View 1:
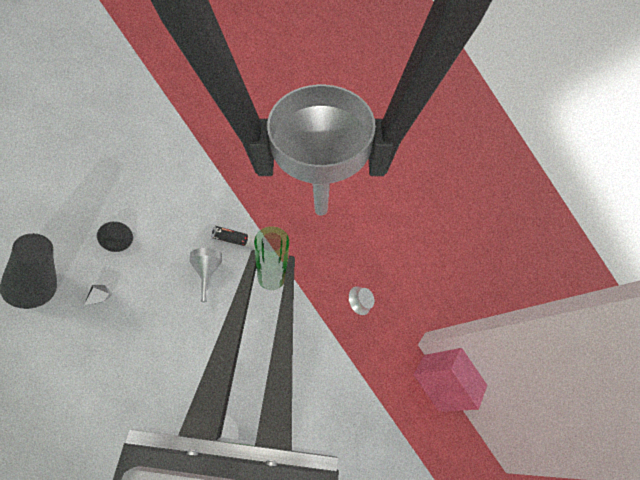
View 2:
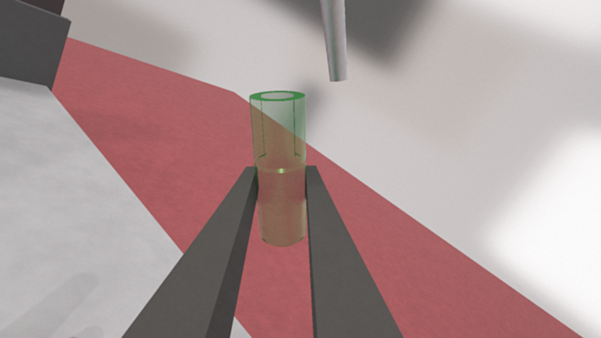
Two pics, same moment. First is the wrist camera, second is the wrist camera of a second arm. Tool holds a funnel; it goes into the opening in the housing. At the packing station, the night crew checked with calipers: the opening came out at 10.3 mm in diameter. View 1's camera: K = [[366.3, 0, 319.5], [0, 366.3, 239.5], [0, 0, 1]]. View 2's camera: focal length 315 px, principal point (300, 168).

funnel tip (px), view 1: (321, 210)
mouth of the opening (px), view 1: (271, 241)
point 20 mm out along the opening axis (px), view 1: (272, 222)
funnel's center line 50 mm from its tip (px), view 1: (321, 145)
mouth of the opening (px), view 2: (277, 95)
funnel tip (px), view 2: (338, 79)
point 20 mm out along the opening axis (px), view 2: (274, 23)
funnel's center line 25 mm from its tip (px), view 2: (332, 4)
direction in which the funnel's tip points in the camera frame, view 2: [0.13, 0.90, 0.41]
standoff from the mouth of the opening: 1 mm
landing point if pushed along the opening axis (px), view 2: (338, 83)
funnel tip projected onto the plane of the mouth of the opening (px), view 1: (320, 211)
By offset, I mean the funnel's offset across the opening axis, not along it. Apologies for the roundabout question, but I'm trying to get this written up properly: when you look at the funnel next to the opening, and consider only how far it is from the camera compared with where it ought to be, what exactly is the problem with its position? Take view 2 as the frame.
It's too far from the camera
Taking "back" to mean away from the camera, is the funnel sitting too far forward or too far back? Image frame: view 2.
too far back
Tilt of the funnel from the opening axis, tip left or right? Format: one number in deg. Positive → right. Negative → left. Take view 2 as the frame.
+7
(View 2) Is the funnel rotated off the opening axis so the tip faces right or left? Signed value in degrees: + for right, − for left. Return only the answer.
+7
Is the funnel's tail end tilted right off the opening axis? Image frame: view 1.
no
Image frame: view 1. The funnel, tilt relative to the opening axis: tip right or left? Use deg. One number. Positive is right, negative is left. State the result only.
+7
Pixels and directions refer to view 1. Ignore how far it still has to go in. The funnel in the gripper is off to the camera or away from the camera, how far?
Away from the camera, 21 mm.
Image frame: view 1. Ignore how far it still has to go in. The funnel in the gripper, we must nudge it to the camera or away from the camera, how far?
To the camera, 21 mm.
